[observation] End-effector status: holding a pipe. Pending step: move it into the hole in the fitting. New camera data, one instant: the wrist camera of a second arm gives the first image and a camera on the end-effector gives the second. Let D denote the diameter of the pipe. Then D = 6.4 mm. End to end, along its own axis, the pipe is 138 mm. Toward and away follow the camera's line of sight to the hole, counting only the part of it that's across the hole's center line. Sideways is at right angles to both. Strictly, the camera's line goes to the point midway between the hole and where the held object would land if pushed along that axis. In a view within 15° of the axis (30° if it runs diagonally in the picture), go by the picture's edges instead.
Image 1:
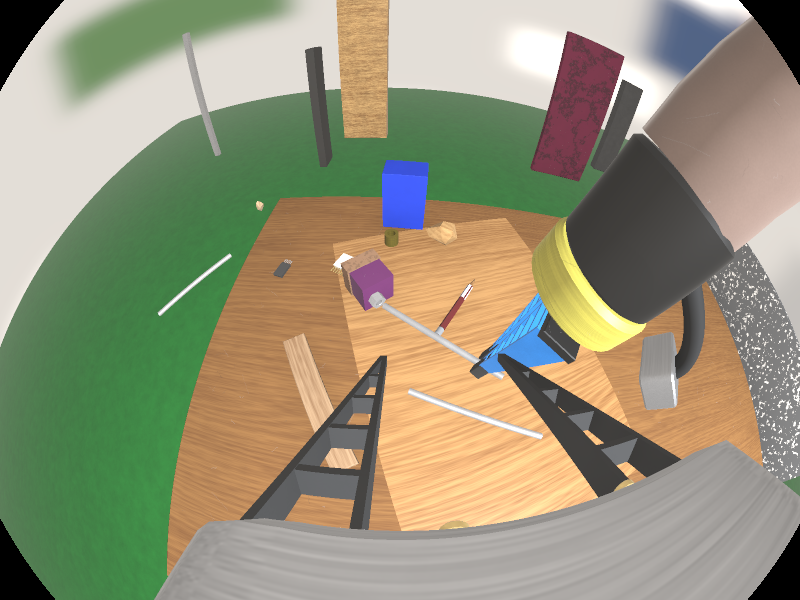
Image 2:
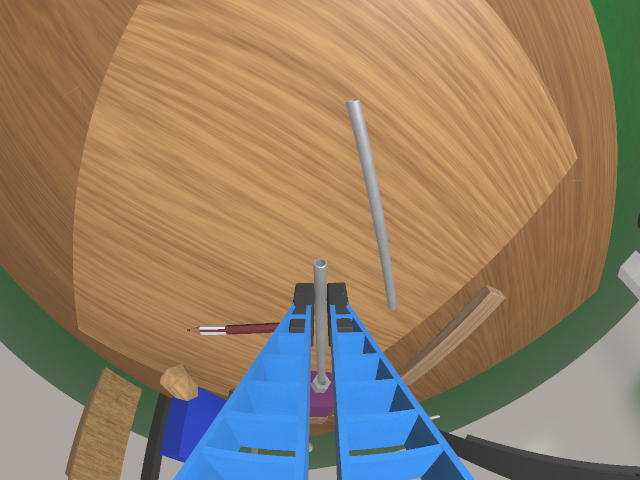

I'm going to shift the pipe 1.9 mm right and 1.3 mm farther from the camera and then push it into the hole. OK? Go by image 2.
Not yet. Tilt the pipe's tail end 12° right and 14° farther from the camera, pivoting on its tip. Then make that move, and guide it straight in.
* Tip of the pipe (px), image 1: [384, 305]
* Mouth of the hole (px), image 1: [379, 302]
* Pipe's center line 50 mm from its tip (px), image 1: [423, 329]
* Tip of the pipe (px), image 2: [321, 378]
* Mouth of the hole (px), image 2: [322, 381]
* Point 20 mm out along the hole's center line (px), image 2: [329, 371]
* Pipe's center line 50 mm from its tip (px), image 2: [321, 352]
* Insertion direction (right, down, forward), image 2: [-0.29, 0.81, 0.52]
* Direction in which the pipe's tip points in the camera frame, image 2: [0.00, 0.77, 0.63]
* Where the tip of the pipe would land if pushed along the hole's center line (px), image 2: [319, 381]
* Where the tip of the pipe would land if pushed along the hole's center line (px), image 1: [381, 301]

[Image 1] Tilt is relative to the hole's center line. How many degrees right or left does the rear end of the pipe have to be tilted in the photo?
18° left.

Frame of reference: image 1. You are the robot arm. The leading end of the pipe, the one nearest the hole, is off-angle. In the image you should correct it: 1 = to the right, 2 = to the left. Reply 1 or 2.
1
